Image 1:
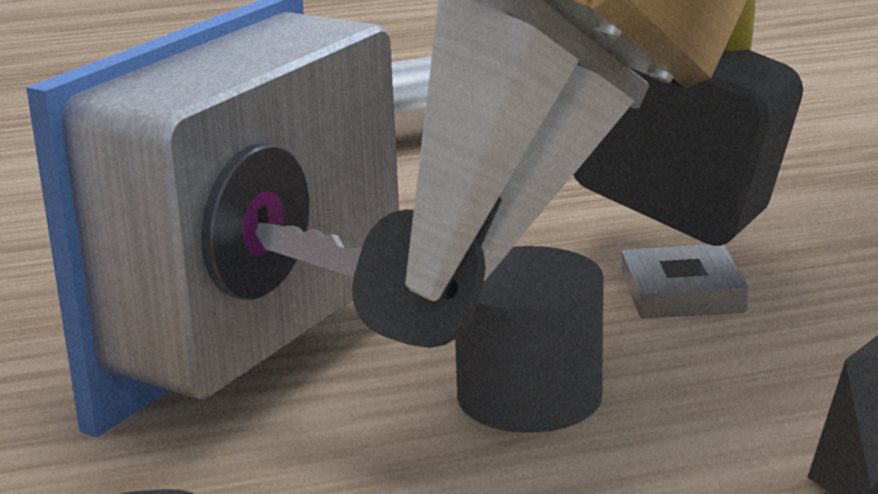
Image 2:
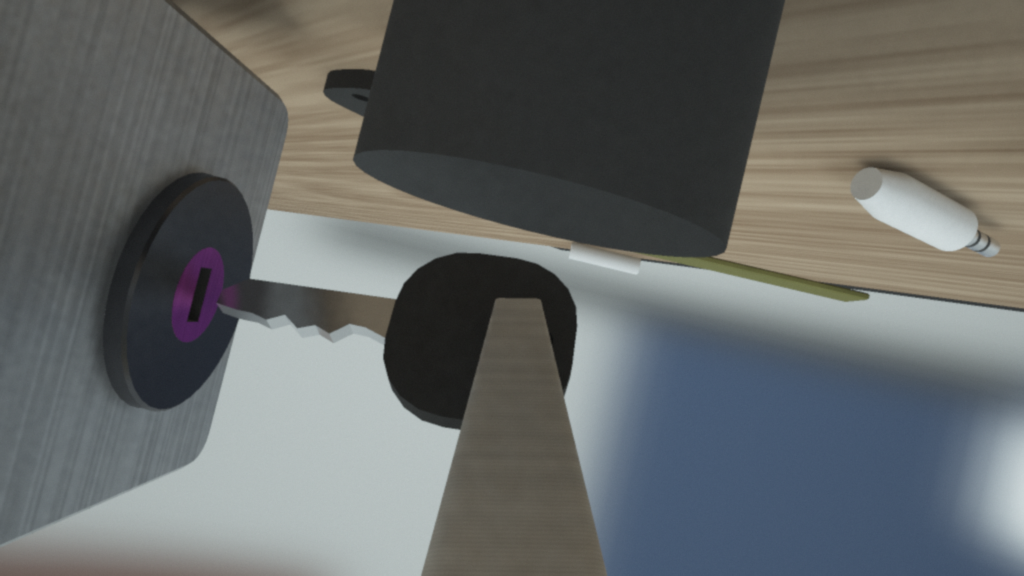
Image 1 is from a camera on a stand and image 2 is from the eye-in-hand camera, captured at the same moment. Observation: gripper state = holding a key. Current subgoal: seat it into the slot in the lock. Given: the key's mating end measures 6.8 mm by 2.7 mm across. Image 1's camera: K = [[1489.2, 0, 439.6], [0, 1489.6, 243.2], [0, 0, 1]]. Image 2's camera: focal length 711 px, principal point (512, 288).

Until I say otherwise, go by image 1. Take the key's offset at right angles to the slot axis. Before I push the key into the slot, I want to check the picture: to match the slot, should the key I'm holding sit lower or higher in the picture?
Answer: higher
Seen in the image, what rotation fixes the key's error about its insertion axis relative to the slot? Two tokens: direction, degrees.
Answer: anticlockwise 29
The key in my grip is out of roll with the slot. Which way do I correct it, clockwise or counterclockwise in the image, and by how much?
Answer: Counterclockwise, by 29°.
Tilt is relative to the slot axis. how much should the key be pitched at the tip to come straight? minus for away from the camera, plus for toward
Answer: -5°
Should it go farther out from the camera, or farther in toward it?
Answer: Farther out from the camera, 3 mm.
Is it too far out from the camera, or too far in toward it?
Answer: Too far in toward the camera, 3 mm.
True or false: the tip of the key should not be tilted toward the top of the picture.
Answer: True
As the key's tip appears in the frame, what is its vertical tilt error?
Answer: Tip tilted up
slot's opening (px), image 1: (263, 223)
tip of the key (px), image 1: (260, 228)
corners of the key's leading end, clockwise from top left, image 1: (258, 223), (265, 224), (263, 234), (255, 233)
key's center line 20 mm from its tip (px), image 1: (347, 256)
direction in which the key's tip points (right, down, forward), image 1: [-0.87, -0.26, 0.42]
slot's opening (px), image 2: (199, 294)
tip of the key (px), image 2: (222, 301)
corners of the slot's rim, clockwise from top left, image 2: (200, 266), (211, 268), (197, 321), (186, 321)
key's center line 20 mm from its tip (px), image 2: (366, 322)
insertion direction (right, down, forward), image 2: [-0.97, -0.24, 0.04]
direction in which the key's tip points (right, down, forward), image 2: [-0.99, -0.14, 0.07]
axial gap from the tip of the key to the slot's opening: 2 mm
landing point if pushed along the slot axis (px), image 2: (209, 298)
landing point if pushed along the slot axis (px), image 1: (253, 227)
